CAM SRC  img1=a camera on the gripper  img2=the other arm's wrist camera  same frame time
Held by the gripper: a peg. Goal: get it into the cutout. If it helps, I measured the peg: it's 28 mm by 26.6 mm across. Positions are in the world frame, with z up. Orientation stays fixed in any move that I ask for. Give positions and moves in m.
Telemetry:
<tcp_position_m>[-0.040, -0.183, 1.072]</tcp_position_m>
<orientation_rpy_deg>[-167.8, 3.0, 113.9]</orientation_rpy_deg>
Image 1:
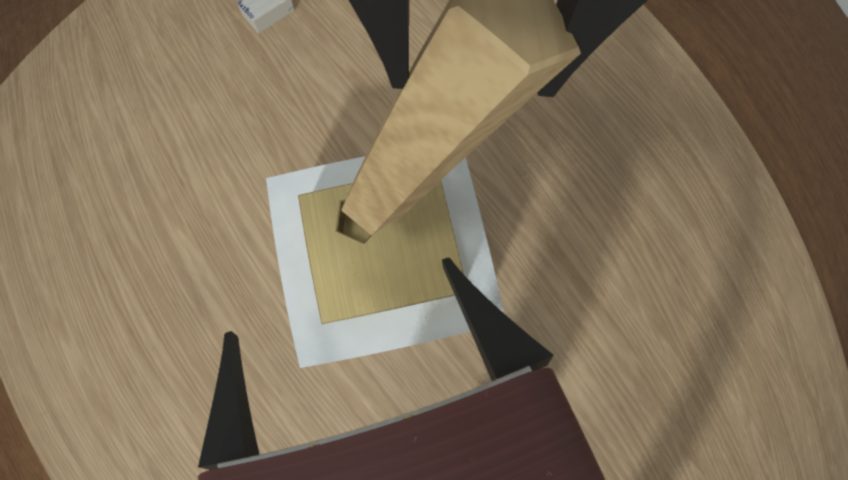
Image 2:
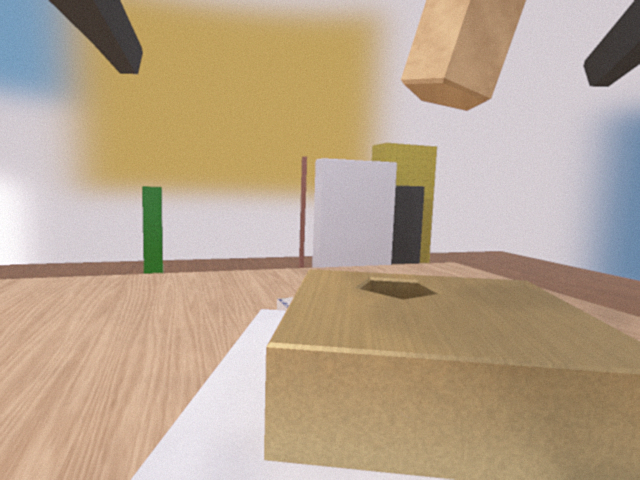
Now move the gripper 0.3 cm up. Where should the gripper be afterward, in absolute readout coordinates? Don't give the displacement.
[-0.040, -0.183, 1.075]
